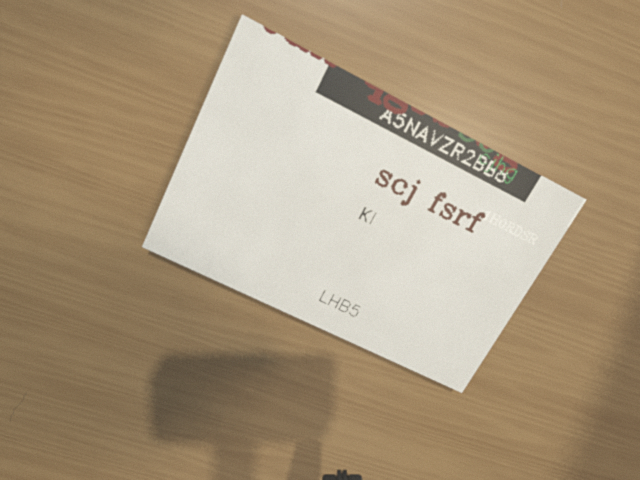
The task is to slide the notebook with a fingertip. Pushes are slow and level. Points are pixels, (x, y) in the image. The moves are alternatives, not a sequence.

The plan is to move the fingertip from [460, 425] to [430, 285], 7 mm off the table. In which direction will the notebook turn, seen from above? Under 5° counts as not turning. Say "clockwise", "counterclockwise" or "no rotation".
counterclockwise

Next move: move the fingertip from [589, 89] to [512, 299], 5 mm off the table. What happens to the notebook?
It slides, and turns clockwise by about 30° (seen from above).

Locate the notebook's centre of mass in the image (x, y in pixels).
[361, 219]

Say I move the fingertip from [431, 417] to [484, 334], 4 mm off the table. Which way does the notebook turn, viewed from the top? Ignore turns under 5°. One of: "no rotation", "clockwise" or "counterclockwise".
counterclockwise

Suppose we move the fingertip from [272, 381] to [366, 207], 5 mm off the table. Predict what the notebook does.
It slides along with almost no turn.

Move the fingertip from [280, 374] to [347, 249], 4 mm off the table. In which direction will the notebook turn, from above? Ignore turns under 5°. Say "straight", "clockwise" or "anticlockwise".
straight

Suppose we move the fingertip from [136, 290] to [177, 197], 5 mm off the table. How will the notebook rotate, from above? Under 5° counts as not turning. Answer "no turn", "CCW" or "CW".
CW

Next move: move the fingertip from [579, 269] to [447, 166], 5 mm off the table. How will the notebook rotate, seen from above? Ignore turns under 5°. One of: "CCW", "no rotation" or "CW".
CCW

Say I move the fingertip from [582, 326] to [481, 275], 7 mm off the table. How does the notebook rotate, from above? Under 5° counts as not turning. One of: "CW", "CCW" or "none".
none

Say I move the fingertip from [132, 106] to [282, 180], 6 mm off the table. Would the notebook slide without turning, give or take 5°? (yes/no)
yes

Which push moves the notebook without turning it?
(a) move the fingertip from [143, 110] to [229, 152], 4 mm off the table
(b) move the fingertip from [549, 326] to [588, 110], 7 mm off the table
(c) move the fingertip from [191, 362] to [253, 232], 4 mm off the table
(a)

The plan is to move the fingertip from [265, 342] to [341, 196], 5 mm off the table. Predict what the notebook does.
It slides, and turns clockwise by about 20° (seen from above).

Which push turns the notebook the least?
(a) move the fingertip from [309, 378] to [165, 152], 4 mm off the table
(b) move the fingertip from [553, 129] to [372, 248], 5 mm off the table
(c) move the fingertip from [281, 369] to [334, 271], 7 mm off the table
(c)
